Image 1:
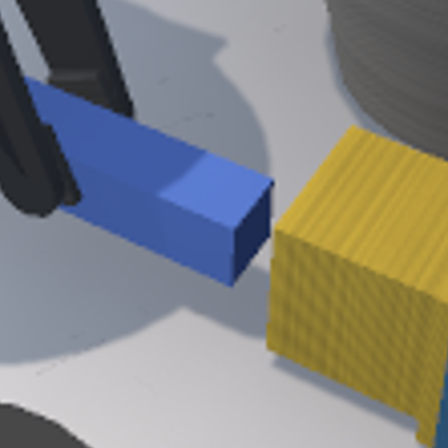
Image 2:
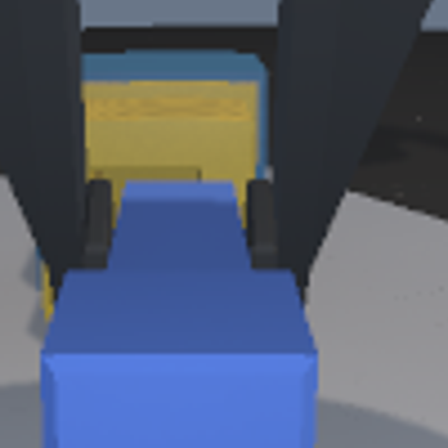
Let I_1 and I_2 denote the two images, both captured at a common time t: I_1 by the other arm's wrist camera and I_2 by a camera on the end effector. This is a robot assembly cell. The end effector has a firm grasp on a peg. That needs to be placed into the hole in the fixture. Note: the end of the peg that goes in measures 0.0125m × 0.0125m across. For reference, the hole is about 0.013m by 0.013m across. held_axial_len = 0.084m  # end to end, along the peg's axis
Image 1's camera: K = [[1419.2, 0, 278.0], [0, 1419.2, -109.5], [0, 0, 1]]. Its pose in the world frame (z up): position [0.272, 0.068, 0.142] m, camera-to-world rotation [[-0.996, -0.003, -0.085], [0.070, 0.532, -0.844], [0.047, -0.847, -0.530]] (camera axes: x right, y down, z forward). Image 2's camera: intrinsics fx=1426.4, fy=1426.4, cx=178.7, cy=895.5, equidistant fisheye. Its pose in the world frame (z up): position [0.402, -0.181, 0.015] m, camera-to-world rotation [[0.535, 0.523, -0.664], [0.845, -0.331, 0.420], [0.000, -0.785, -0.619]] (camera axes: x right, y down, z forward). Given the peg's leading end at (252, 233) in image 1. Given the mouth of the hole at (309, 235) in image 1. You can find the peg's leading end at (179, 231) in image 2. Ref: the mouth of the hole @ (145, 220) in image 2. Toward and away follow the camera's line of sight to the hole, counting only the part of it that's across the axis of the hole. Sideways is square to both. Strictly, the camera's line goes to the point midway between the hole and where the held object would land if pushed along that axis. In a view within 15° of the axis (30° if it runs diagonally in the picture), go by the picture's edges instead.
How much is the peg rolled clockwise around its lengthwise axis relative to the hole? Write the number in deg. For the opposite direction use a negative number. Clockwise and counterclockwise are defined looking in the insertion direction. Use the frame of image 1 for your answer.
0

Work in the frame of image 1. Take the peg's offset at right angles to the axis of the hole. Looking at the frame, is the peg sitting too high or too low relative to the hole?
Too low

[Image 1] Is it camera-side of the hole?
Yes.

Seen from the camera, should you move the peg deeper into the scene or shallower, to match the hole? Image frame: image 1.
Deeper
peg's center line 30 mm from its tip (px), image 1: (92, 163)
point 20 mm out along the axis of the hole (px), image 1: (198, 188)
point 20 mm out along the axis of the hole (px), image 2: (141, 254)
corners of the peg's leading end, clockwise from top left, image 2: (125, 181), (233, 181), (231, 281), (126, 281)
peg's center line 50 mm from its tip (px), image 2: (179, 344)
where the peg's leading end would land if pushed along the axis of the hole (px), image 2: (179, 219)
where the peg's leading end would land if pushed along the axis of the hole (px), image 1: (296, 252)
